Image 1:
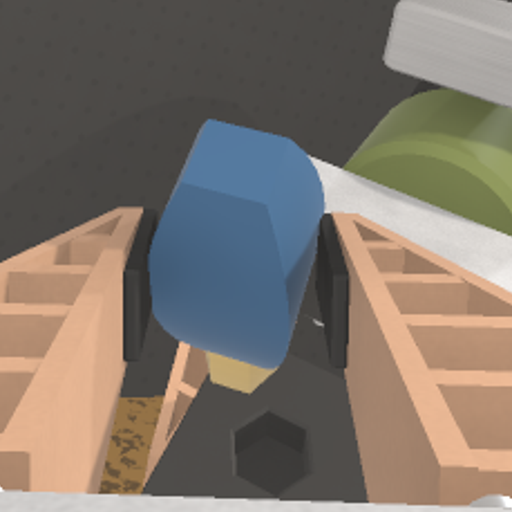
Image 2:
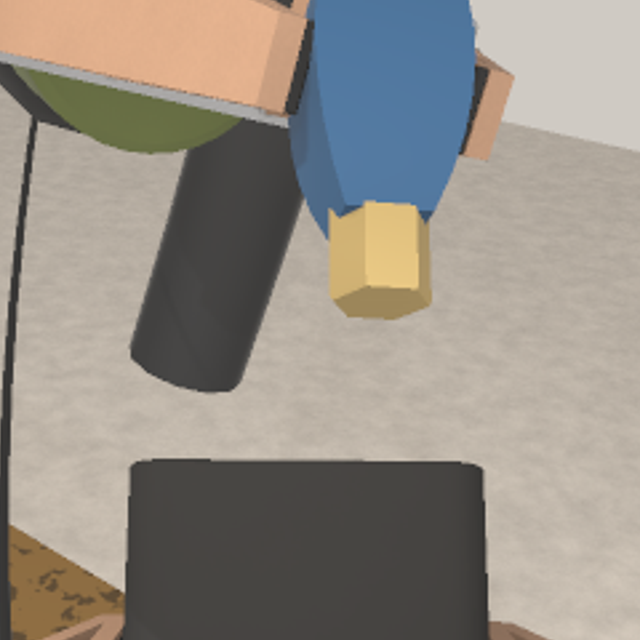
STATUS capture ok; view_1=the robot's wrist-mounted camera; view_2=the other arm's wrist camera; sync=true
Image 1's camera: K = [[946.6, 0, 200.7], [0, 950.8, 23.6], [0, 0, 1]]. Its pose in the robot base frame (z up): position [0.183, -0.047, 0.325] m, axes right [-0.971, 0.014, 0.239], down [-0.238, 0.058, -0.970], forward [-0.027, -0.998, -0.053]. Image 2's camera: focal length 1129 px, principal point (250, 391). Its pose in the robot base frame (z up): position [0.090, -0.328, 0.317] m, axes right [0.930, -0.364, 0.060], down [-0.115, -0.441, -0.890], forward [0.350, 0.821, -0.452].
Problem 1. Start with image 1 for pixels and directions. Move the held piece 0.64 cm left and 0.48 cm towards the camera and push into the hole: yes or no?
No. That move goes the wrong way. Swing the held piece's tail end 3° away from the camera, pivoting on its leading end. Twist it 9° clockwise, as seen from its tail end. Shift the held piece 0.64 cm right and 0.48 cm towards the camera. Then push it straight in.
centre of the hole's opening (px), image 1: (271, 450)
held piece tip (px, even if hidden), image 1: (240, 358)
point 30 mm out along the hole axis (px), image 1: (277, 369)
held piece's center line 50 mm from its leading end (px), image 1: (236, 187)
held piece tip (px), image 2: (381, 303)
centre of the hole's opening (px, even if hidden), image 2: (321, 488)
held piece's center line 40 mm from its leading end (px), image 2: (375, 38)
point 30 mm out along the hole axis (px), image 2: (321, 265)
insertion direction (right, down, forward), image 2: [-0.01, 0.97, -0.24]
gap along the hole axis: 2.41 cm
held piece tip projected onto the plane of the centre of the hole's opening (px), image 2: (383, 486)
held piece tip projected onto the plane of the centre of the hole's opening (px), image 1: (239, 422)
